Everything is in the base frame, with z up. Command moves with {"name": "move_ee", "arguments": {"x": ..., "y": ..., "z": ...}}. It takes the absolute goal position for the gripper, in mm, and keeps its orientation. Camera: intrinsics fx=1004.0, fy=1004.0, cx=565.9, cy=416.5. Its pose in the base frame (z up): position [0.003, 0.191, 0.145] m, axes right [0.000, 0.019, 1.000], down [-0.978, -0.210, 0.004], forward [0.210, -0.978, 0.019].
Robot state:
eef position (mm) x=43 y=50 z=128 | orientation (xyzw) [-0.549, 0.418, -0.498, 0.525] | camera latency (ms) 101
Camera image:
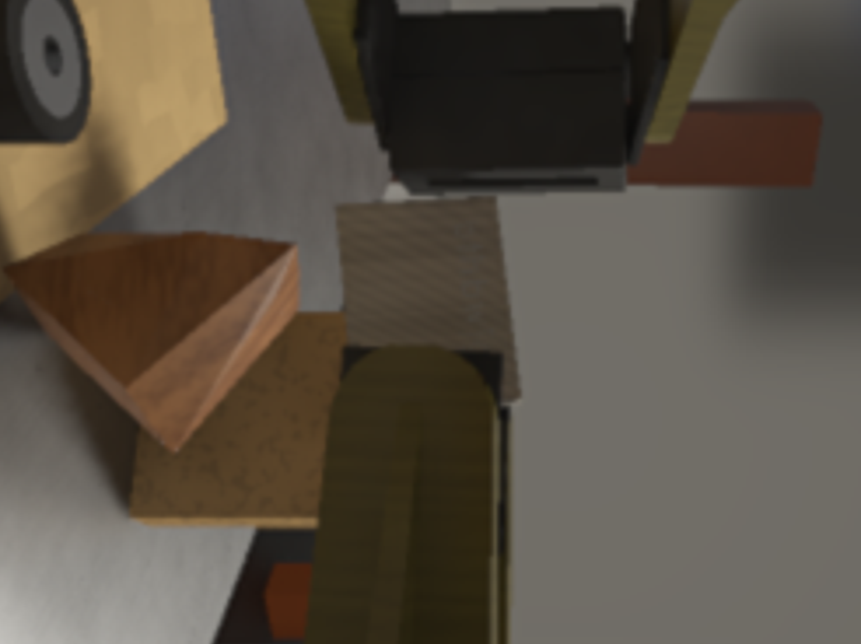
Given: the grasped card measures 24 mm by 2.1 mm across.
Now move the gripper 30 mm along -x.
{"name": "move_ee", "arguments": {"x": 13, "y": 50, "z": 128}}
